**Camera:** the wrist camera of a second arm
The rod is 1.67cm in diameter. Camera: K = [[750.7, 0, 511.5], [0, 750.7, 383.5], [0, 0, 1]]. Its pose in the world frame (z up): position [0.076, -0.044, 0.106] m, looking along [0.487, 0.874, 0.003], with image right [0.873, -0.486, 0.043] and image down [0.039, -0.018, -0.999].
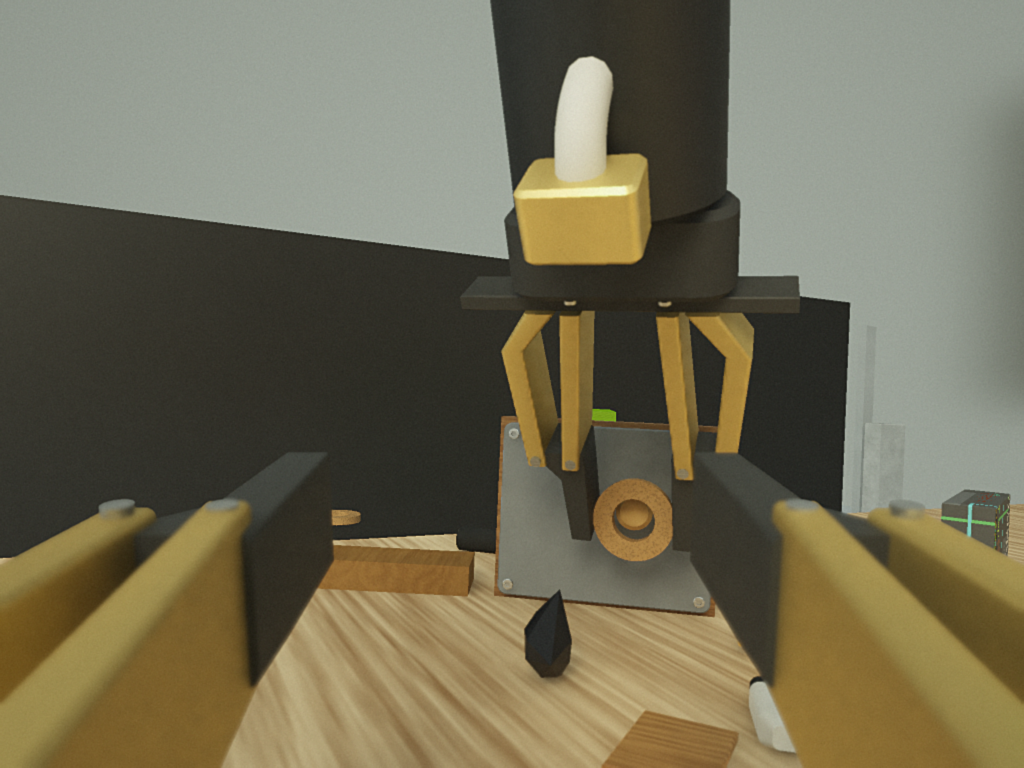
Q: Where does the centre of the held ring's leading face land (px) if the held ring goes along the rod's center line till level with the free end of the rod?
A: (635, 515)
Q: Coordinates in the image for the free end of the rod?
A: (634, 512)
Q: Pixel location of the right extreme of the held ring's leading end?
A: (675, 520)
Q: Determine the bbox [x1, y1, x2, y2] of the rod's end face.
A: [620, 498, 648, 526]
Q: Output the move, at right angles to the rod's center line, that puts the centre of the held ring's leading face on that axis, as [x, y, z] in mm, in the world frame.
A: [-0.6, 0.5, 1.3]
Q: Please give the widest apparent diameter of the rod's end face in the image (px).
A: 29 px
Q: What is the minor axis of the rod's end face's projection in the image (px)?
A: 27 px
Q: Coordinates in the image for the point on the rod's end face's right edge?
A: (648, 513)
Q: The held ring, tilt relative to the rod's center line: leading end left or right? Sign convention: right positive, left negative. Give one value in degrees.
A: 7.0
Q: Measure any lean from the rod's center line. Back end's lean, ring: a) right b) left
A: b
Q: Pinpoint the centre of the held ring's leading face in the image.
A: (635, 518)
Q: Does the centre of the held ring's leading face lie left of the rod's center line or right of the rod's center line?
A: right
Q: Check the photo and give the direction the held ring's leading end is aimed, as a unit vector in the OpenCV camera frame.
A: [0.31, -0.02, 0.95]
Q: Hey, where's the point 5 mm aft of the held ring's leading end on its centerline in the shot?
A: (633, 520)
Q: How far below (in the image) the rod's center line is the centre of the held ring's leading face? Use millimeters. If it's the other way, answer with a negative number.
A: 1.4
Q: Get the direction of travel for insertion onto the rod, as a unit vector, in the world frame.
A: [0.65, 0.76, 0.00]
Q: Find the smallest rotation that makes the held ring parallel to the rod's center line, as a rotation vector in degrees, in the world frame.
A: [-2, 1, 7]
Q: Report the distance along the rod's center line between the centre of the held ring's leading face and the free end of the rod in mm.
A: Hard to tell from nearly end-on: roughly 0 to 27 mm. A look from the side would help.
